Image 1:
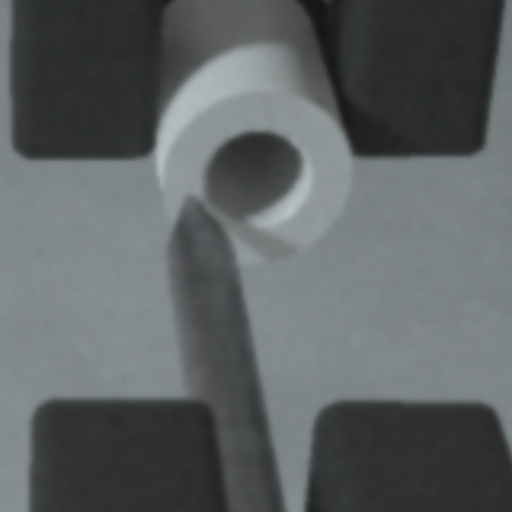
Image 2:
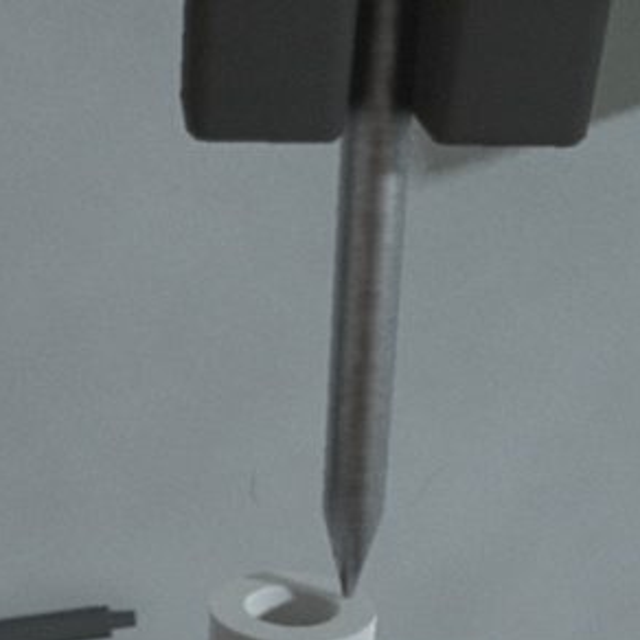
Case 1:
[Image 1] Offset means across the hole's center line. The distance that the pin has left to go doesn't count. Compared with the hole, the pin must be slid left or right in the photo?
Right
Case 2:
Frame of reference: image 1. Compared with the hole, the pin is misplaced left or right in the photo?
Left
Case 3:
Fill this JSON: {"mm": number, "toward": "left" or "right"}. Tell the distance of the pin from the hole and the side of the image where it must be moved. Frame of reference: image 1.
{"mm": 4.5, "toward": "right"}
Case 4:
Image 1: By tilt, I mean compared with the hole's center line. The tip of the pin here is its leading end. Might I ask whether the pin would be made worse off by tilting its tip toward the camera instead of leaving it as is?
Yes
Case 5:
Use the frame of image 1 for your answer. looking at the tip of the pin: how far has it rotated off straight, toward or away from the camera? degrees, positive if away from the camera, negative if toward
-4°
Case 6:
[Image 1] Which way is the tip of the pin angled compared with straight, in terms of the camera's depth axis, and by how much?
Toward the camera, 4°
